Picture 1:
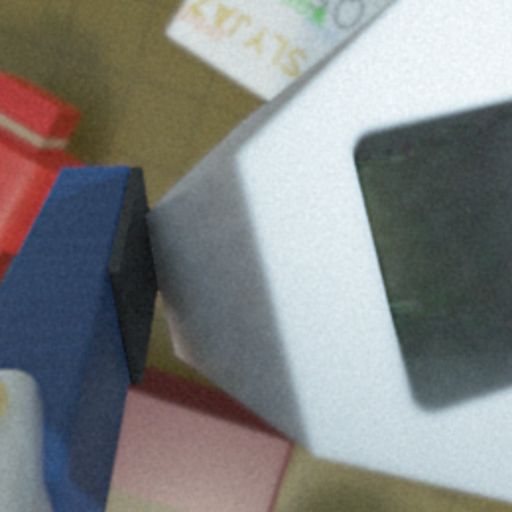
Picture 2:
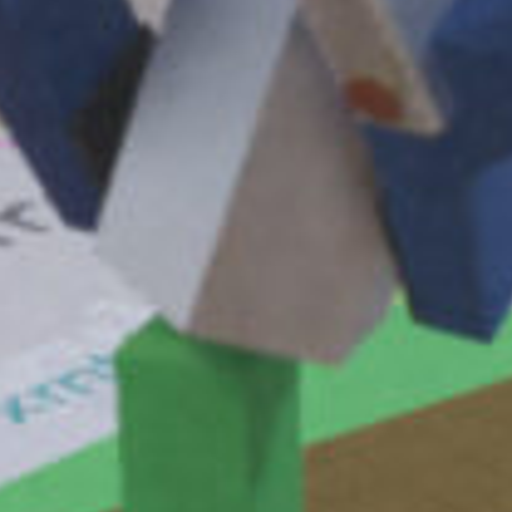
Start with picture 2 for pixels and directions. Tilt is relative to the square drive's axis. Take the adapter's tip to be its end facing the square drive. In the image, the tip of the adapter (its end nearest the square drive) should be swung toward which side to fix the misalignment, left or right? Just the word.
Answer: right
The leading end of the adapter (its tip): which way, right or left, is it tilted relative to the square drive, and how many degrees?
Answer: Left, 19°
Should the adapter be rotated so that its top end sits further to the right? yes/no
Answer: no
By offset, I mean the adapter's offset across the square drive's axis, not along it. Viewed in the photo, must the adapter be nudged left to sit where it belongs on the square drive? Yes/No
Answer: Yes
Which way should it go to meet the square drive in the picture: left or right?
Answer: Left
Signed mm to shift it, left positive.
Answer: 3.1 mm
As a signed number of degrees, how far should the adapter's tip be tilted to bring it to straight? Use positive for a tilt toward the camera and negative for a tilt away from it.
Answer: +5°
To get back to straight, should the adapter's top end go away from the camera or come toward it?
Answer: Away
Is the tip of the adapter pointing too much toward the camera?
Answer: No
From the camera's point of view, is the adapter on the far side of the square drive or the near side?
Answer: The near side
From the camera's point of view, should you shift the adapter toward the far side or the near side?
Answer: The far side
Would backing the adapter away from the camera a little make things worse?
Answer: No
